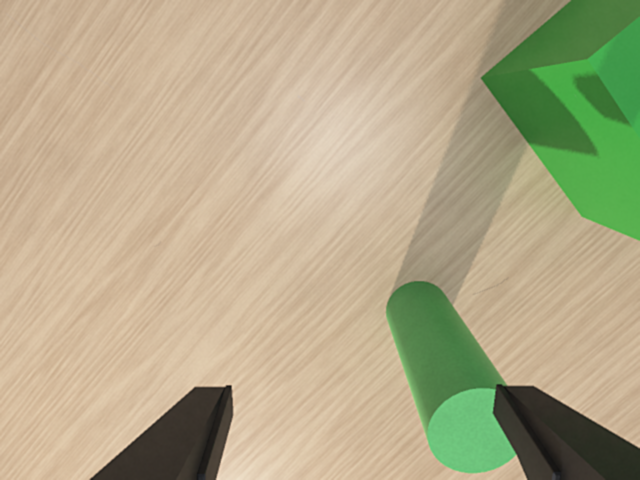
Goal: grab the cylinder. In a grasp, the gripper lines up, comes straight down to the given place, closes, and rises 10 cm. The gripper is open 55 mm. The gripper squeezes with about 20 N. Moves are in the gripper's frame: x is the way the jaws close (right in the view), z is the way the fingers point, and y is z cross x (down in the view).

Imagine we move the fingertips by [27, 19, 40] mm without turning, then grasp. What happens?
It's held firmly, and lifts cleanly.
